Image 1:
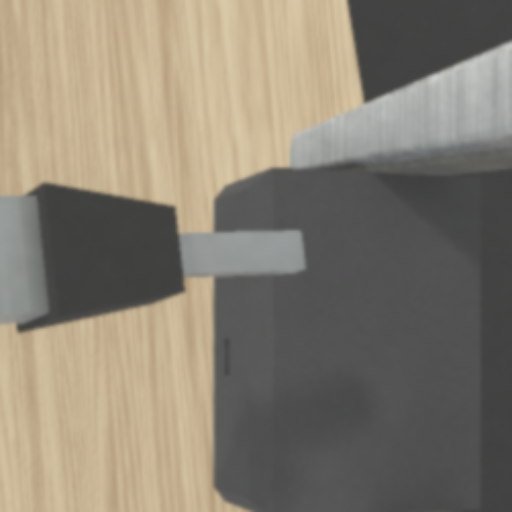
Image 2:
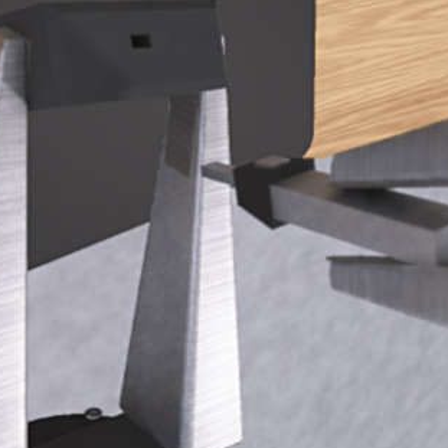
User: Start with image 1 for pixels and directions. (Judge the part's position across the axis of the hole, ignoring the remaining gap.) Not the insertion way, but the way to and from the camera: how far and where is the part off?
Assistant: 26.1 mm too close to the camera
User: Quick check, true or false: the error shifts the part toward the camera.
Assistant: True
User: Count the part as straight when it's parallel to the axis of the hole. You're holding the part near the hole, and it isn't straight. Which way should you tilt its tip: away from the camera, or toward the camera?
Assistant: toward
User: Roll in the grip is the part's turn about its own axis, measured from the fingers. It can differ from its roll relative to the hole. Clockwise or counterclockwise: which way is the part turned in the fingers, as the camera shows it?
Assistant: counterclockwise
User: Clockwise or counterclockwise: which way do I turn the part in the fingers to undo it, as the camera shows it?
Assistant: clockwise
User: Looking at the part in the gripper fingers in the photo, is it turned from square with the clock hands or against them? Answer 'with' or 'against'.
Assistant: against
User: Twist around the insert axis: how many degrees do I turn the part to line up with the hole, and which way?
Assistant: 7°, clockwise
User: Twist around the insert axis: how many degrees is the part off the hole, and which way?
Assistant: 7°, counterclockwise
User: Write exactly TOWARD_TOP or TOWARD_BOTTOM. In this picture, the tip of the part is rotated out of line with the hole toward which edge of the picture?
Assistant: TOWARD_TOP
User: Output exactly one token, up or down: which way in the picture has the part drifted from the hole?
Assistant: up
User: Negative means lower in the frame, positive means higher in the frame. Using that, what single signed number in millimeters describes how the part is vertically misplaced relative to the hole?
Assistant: +11.4 mm
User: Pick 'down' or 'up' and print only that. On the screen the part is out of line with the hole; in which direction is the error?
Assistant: up
